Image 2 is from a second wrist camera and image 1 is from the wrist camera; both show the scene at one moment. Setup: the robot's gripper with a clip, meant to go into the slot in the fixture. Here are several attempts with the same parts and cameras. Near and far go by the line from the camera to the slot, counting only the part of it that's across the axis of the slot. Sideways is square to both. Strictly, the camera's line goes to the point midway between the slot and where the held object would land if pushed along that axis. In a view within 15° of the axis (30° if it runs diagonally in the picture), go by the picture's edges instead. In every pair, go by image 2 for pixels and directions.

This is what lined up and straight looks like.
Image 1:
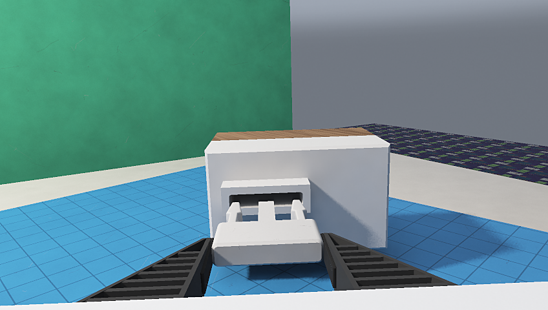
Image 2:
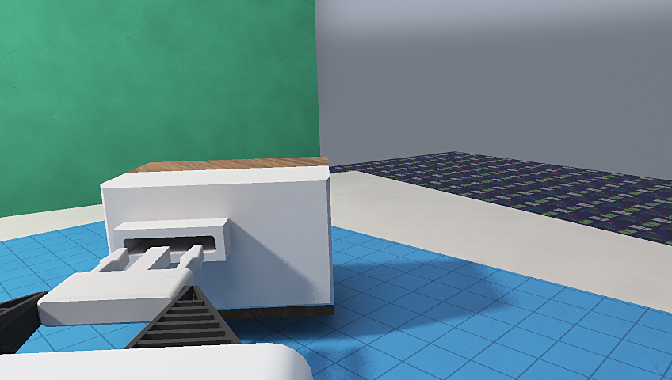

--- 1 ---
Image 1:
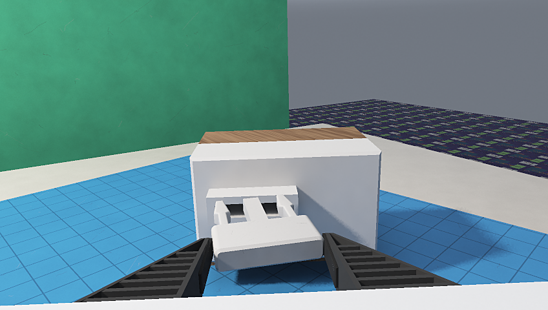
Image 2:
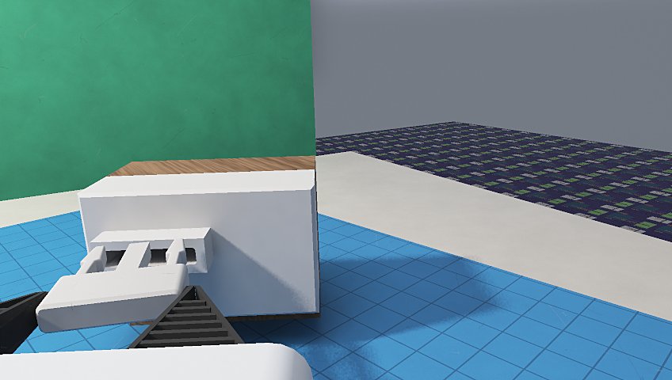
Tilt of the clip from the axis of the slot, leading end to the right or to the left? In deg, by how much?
left, 10°
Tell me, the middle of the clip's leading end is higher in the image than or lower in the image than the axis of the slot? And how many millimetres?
higher, 5.6 mm
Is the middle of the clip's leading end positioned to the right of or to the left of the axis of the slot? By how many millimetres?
left, 0.8 mm
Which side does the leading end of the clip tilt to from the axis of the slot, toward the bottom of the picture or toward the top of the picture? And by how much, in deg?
down, 1°
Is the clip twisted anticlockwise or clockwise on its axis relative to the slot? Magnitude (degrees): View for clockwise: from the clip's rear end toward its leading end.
0°
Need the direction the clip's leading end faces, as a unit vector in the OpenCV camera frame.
[-0.21, -0.25, 0.95]
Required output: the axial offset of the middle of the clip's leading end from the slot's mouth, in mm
5.3 mm

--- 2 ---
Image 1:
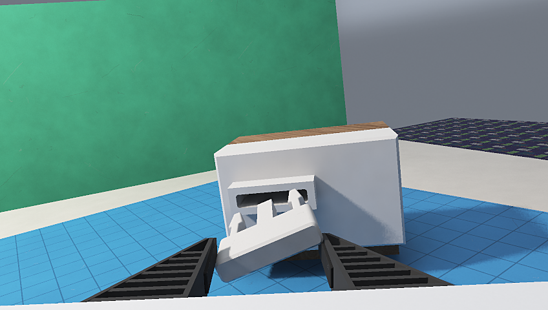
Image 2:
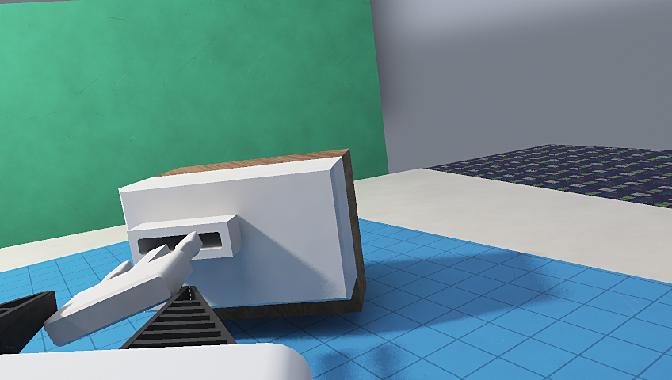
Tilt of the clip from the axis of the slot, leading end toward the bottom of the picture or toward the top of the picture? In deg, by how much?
up, 6°
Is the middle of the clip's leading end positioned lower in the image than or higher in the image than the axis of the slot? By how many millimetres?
higher, 0.4 mm
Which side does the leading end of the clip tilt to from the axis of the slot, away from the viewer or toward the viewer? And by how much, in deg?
away, 8°
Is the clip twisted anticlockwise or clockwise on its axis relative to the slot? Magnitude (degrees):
anticlockwise, 16°
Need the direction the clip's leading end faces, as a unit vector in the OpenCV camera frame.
[-0.03, -0.21, 0.98]
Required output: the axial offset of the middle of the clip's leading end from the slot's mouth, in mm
14.4 mm

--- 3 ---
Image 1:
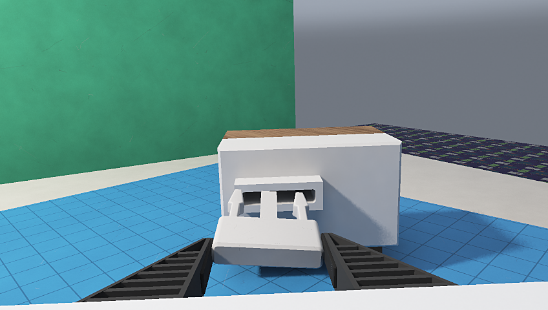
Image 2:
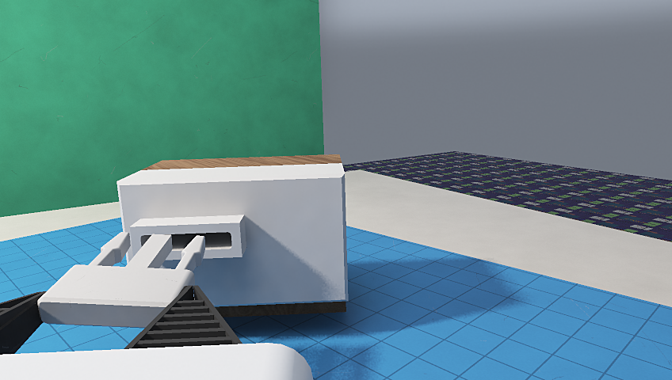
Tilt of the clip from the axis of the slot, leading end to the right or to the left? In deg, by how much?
right, 1°
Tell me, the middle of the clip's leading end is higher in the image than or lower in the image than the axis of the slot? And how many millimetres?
higher, 4.3 mm
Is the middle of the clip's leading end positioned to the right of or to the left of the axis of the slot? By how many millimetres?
left, 5.5 mm
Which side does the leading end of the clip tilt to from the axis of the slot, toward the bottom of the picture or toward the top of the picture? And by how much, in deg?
up, 8°
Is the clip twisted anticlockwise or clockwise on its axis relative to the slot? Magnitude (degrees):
clockwise, 5°
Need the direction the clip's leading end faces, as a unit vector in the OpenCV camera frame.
[-0.01, -0.33, 0.94]
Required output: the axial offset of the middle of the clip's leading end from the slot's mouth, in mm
12.0 mm

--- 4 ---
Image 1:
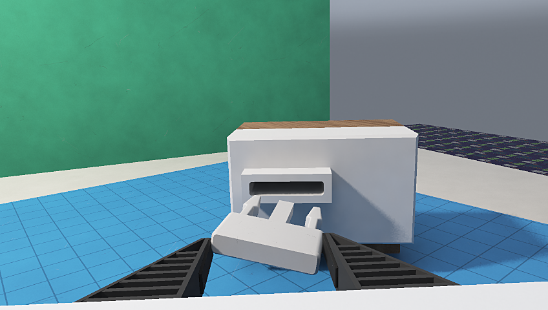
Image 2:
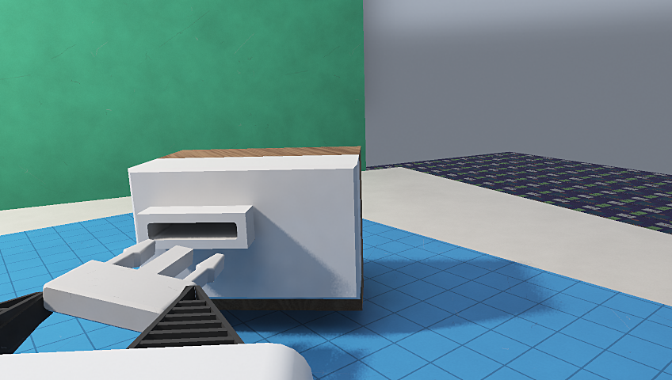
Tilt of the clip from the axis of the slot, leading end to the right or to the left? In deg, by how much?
right, 7°
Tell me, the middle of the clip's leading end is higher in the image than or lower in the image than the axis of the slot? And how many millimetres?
lower, 6.2 mm
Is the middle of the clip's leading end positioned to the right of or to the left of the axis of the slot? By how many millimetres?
right, 0.4 mm
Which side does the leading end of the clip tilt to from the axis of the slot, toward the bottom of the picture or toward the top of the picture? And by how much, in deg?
0°
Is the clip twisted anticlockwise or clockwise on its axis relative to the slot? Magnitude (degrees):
clockwise, 10°
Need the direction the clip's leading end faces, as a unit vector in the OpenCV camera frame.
[0.19, -0.21, 0.96]
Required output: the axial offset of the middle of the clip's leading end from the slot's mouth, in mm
9.6 mm
